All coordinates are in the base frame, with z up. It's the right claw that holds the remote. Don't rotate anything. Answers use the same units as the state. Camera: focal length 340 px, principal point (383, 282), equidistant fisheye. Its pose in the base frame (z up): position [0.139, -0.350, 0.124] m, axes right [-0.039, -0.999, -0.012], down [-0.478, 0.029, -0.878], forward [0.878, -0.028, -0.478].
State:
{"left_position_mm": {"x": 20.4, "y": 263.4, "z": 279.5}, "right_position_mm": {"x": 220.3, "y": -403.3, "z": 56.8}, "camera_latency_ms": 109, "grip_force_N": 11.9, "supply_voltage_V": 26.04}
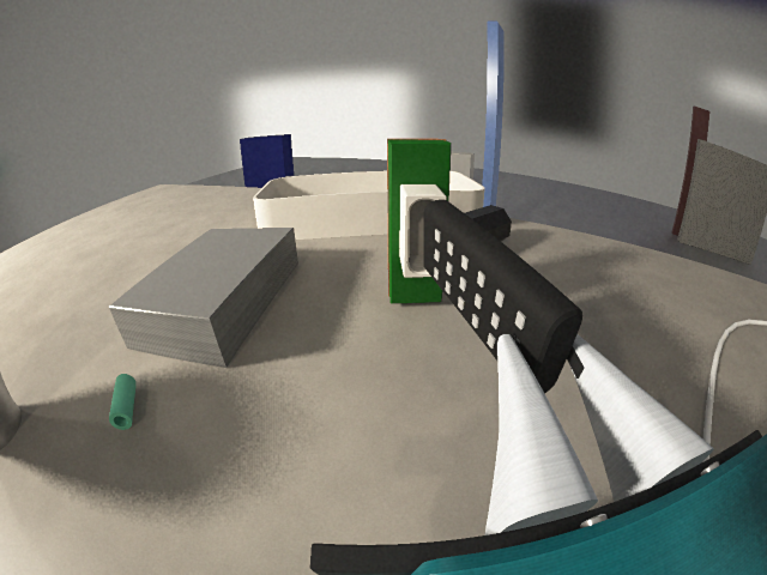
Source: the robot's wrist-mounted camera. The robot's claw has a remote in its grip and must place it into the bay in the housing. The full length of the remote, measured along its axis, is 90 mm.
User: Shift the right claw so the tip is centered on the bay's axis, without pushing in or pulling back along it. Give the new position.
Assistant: {"x": 220.3, "y": -398.6, "z": 53.1}
